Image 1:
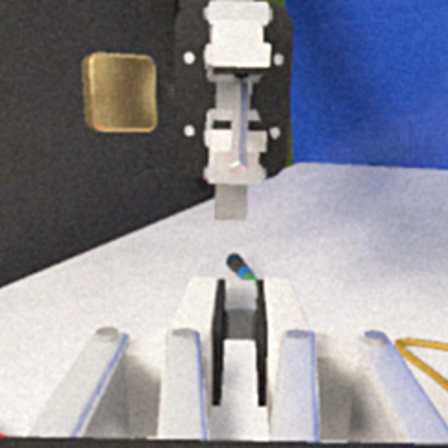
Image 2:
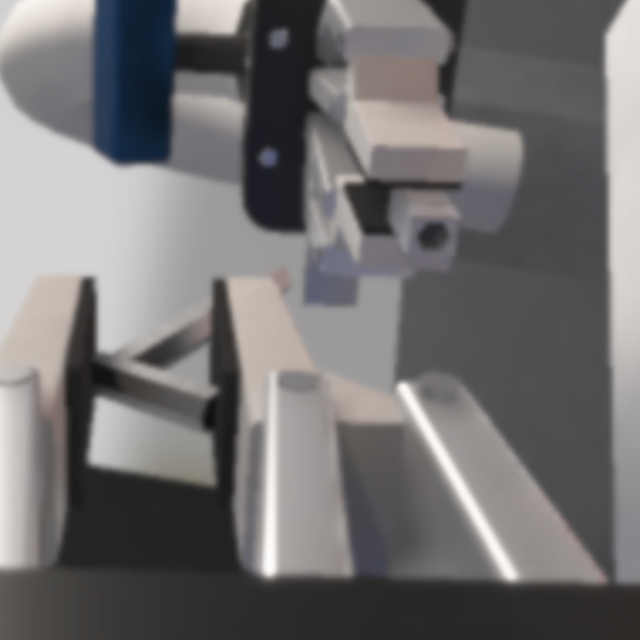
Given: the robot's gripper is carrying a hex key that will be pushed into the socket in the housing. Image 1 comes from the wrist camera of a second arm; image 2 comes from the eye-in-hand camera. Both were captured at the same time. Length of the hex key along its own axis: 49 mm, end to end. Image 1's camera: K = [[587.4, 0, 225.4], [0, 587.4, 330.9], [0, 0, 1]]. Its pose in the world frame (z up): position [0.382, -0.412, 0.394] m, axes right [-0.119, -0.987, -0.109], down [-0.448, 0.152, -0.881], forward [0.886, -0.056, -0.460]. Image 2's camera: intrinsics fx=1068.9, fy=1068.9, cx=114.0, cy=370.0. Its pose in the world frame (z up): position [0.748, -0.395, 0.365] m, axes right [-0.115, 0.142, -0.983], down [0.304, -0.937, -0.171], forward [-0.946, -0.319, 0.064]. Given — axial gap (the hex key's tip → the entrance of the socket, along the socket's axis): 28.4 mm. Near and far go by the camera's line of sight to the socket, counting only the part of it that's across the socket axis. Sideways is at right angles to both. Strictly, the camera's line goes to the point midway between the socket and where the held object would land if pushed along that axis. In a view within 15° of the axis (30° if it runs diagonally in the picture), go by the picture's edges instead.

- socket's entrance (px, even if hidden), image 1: (240, 294)
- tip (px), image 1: (238, 170)
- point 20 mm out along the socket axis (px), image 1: (240, 272)
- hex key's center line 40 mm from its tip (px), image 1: (240, 93)
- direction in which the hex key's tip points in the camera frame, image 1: [-0.03, 0.84, -0.55]
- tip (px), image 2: (277, 278)
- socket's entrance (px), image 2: (433, 236)
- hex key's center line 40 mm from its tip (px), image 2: (139, 361)
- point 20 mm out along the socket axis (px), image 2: (455, 274)
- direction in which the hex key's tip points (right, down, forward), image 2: [0.60, -0.36, 0.72]
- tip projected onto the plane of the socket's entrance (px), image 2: (268, 224)
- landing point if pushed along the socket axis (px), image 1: (237, 186)
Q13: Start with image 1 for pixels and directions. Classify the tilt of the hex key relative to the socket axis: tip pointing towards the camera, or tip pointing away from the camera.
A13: away
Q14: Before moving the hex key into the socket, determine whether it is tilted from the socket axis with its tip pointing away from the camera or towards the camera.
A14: away
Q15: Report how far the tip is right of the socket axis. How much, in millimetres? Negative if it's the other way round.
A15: -1.7
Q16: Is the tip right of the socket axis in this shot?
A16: no
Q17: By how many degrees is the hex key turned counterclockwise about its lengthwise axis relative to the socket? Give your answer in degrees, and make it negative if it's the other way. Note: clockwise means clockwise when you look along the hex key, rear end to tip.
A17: +0.8
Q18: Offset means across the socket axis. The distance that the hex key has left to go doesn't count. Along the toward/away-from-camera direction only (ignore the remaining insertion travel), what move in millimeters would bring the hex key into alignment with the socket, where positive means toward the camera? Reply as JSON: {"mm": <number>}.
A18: {"mm": -31.4}
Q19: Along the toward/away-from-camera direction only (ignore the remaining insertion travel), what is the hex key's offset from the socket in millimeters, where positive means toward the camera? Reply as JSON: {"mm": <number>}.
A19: {"mm": 31.4}
